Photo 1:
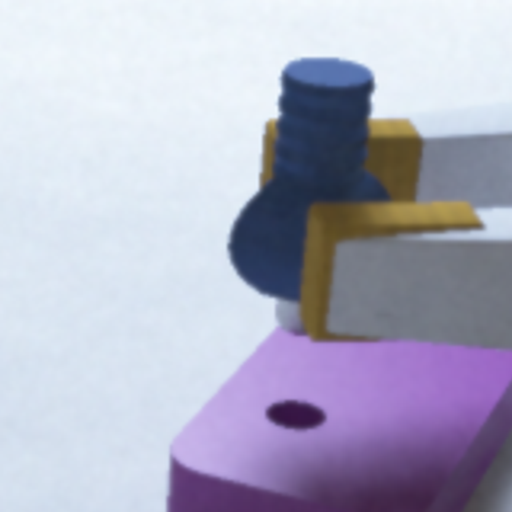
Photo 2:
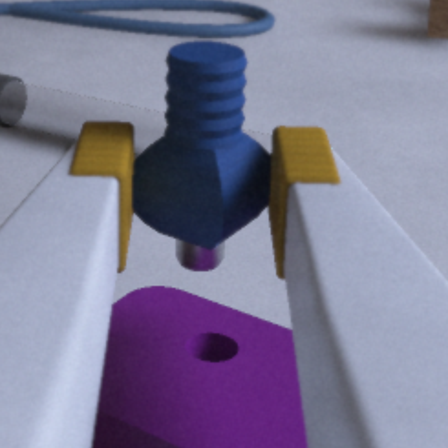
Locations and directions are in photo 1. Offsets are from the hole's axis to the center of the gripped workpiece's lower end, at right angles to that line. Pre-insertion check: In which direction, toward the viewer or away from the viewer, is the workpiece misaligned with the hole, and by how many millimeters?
Toward the viewer, 2 mm
